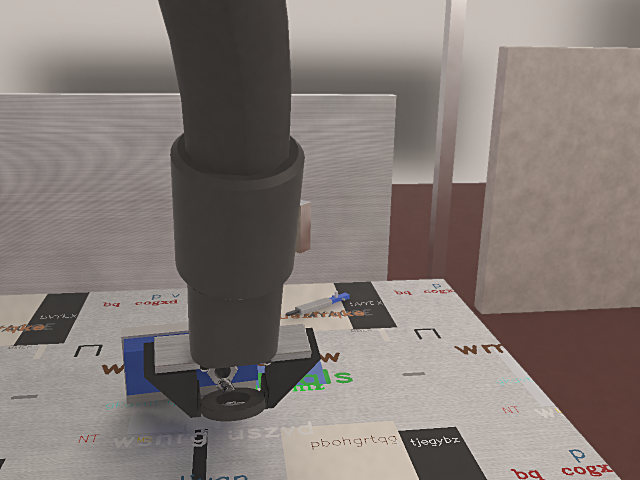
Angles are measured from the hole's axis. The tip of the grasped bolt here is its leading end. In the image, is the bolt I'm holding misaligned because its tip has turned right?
No
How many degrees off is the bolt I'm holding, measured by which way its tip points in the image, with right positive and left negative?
-5°
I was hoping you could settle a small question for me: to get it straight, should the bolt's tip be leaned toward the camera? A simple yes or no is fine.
Yes
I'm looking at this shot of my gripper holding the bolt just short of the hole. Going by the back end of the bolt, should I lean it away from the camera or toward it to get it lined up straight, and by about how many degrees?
Away from the camera, 10°
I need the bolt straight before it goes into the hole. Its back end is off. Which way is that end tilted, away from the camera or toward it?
Toward the camera.
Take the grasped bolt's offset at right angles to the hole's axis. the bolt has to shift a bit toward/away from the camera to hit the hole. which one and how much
toward, 4.0 mm
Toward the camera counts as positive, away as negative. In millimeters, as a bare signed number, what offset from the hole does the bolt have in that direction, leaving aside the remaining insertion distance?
-4.0
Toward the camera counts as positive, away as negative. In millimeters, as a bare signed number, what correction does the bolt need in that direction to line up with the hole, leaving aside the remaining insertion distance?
4.0
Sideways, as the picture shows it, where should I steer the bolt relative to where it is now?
Further right
